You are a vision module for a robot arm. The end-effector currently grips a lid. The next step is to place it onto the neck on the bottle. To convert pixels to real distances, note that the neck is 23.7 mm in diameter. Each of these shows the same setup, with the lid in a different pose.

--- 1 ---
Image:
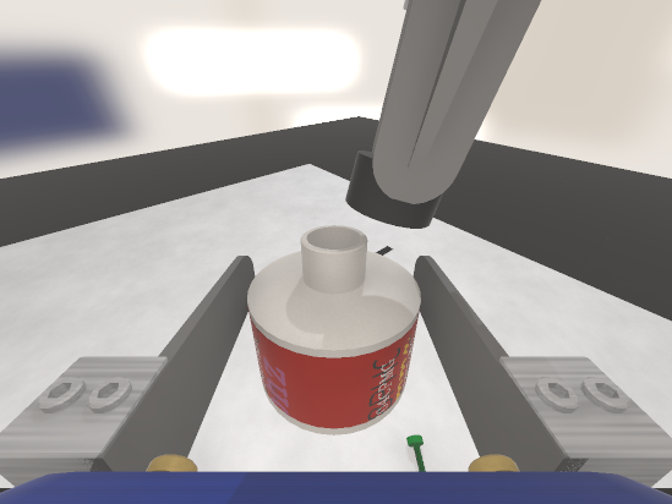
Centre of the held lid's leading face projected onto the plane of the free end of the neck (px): (384, 239)
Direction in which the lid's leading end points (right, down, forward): [-0.23, 0.87, 0.43]

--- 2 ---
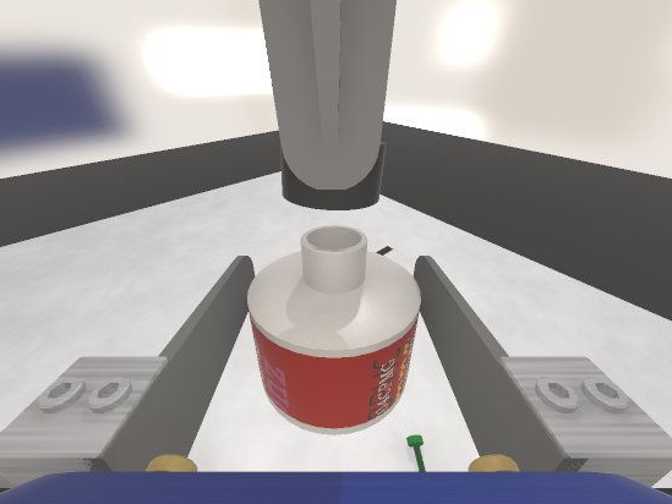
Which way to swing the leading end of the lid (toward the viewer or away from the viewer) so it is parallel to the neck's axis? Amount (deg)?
0°
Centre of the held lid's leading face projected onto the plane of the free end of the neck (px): (331, 246)
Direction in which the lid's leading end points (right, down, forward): [-0.05, 0.90, 0.44]

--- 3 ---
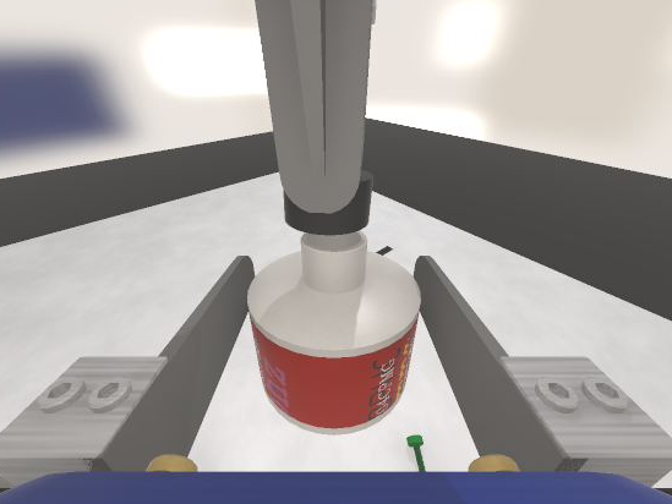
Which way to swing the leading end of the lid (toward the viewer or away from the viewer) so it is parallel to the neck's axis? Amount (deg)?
0°
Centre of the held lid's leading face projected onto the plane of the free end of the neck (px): (327, 236)
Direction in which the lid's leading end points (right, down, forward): [-0.04, 0.90, 0.44]

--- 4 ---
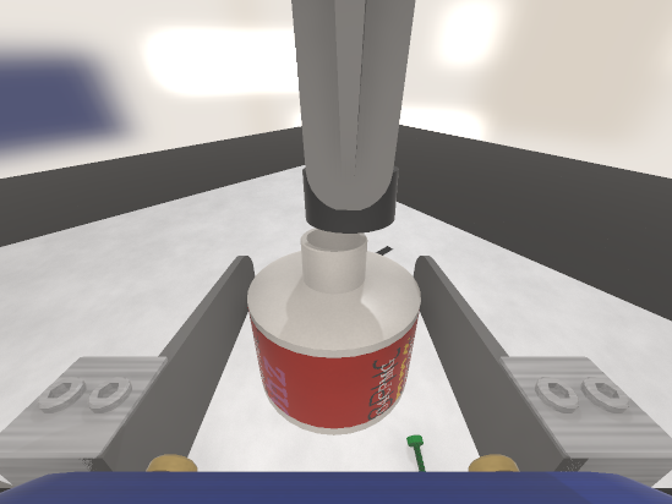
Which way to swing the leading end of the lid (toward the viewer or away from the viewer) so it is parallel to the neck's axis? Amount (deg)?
1° away
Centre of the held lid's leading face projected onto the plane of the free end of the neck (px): (349, 241)
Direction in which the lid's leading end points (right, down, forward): [0.02, 0.91, 0.42]

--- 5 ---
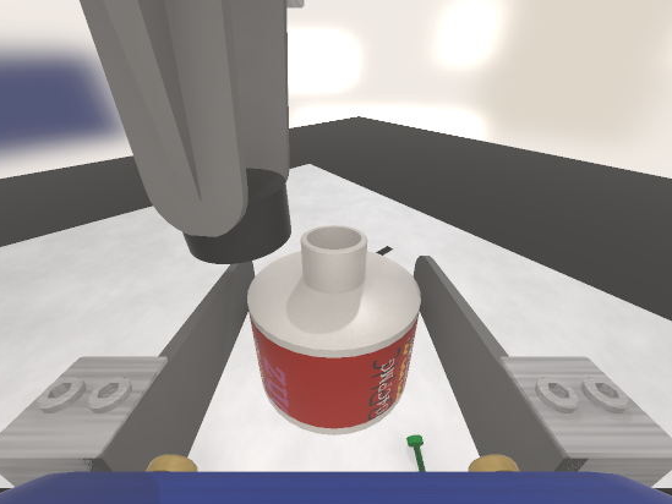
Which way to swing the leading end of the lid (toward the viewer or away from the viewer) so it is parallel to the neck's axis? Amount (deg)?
7° toward
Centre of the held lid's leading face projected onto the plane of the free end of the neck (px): (246, 255)
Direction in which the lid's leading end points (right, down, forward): [0.01, 0.84, 0.55]

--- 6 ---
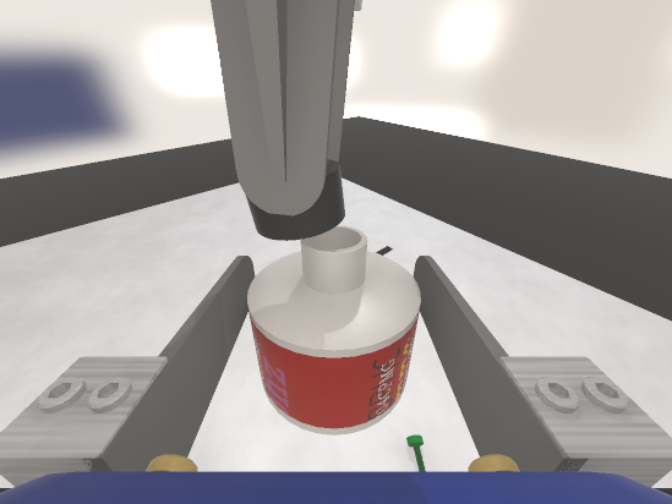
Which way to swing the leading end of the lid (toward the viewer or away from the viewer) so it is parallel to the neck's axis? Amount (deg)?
4° toward
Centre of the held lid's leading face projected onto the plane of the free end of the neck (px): (302, 243)
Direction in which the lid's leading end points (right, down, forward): [0.12, 0.86, 0.50]

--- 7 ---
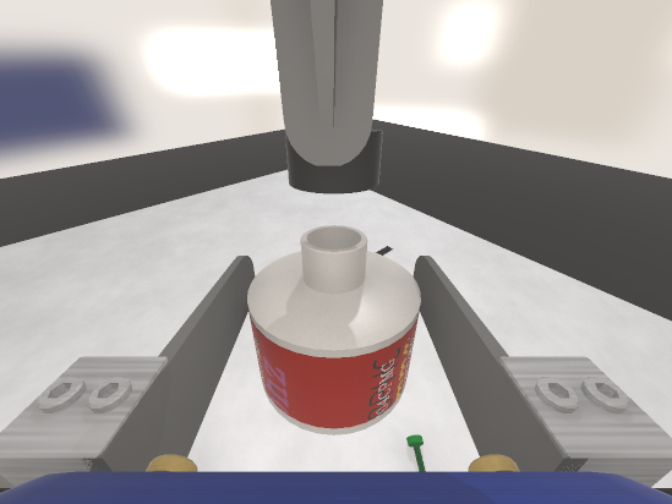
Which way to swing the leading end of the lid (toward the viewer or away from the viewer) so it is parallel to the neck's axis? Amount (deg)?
0°
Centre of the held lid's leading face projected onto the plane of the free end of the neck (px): (334, 237)
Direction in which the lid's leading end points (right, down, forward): [0.00, 0.90, 0.44]

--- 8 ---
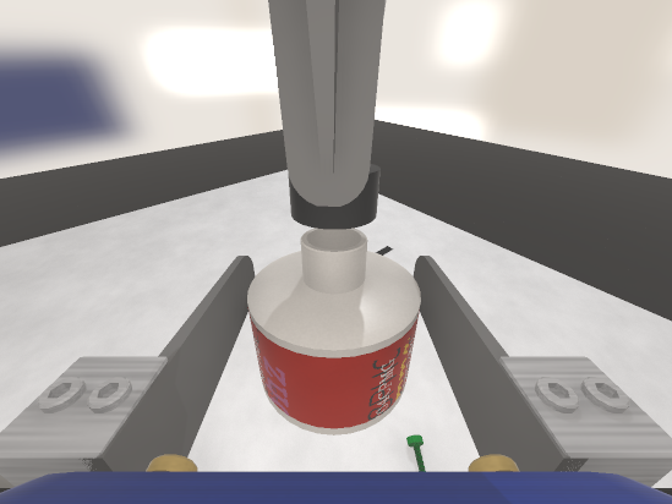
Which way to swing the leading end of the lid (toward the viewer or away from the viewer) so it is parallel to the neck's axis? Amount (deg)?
0°
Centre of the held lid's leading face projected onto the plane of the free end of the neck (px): (333, 237)
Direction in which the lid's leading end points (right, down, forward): [-0.01, 0.90, 0.44]
